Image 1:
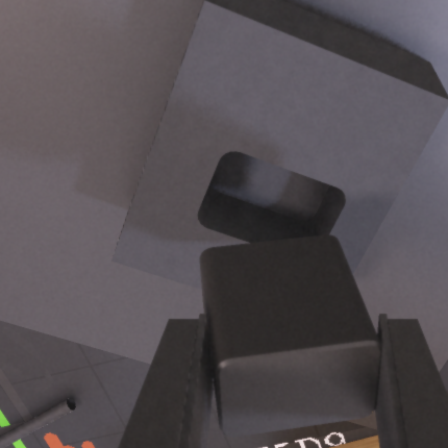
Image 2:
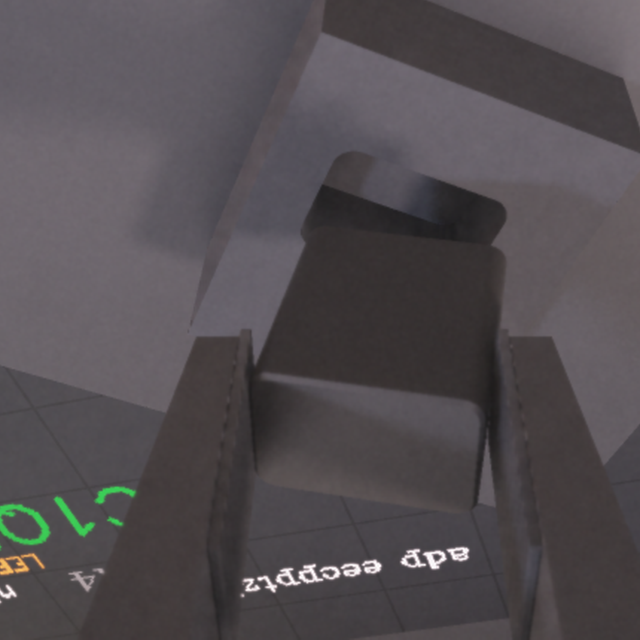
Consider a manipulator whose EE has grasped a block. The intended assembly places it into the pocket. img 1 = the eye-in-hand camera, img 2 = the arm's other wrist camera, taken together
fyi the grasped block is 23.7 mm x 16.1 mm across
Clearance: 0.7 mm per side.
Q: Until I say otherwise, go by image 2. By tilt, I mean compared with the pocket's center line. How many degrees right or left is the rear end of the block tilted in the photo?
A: 9° left.

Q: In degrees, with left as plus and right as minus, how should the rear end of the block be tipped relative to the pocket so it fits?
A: -9°

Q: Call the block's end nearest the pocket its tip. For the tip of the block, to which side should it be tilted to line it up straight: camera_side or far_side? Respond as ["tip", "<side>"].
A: ["tip", "camera_side"]

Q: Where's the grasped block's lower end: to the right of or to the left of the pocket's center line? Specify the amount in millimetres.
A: 0.3 mm right

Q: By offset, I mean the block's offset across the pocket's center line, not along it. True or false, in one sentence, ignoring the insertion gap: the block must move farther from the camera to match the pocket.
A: True, it must move farther from the camera.

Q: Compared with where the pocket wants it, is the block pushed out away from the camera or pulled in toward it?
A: Pulled in

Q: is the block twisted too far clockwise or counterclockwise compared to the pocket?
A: counterclockwise
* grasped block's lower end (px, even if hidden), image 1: (270, 276)
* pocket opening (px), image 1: (271, 208)
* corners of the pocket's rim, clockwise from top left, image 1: (224, 146), (351, 192), (313, 264), (193, 223)
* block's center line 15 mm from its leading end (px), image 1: (286, 337)
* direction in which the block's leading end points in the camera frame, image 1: [-0.19, -0.56, 0.81]
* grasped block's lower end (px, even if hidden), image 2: (405, 287)
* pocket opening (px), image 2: (402, 224)
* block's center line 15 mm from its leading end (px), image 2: (383, 371)
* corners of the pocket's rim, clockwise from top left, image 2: (341, 144), (515, 207), (458, 295), (294, 241)
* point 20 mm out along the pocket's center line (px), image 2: (403, 327)
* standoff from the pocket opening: 16.9 mm
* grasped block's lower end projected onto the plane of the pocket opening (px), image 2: (404, 202)
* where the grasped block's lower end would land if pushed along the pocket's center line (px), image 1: (270, 225)

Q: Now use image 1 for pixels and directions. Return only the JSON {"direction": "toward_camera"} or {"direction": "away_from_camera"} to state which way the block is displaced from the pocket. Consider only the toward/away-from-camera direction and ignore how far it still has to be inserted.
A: {"direction": "away_from_camera"}

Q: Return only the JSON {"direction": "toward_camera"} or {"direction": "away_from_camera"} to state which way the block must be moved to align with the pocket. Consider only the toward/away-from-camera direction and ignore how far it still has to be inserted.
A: {"direction": "toward_camera"}
